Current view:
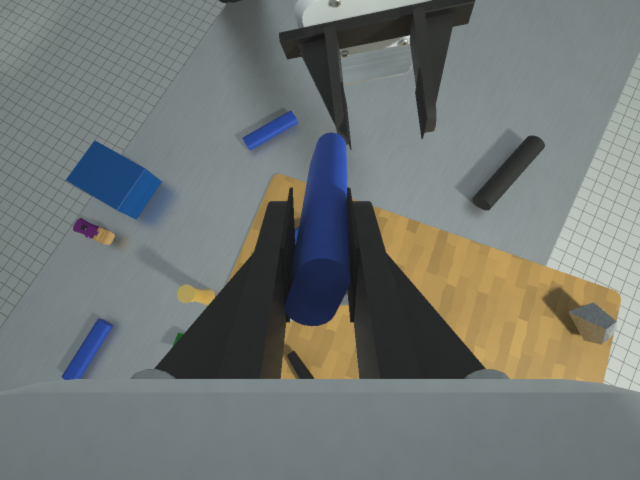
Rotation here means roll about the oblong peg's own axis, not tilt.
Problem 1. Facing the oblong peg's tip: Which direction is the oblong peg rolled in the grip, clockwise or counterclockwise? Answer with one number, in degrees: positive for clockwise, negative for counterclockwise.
-18
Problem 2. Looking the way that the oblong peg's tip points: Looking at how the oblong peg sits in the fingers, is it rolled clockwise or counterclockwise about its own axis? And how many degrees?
Clockwise, 18°
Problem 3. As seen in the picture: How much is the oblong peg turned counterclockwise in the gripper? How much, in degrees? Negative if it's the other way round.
-18
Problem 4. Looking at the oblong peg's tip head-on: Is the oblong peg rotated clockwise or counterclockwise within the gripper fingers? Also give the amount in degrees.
Counterclockwise, 18°
